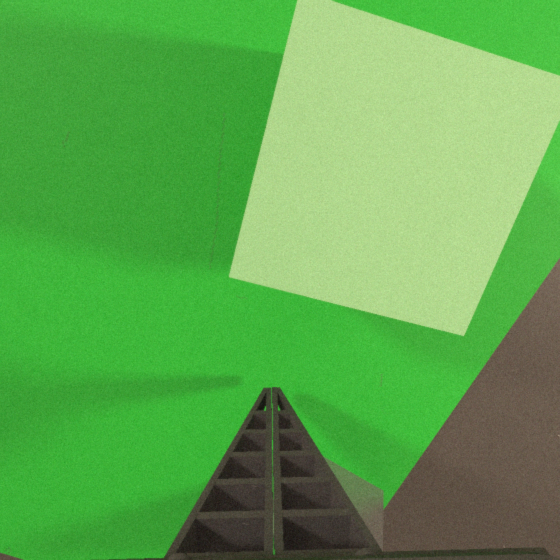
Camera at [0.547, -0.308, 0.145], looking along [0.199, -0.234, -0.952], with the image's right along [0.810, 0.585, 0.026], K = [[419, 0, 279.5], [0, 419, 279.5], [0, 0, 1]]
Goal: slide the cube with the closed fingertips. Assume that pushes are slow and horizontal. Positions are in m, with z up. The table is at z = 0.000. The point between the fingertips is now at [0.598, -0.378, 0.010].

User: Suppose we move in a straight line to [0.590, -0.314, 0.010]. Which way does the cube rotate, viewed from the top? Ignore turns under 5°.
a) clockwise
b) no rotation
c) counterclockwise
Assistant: c

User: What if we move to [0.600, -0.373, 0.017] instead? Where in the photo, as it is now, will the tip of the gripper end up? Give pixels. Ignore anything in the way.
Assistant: [283, 394]

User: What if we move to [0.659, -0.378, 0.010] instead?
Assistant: [396, 468]
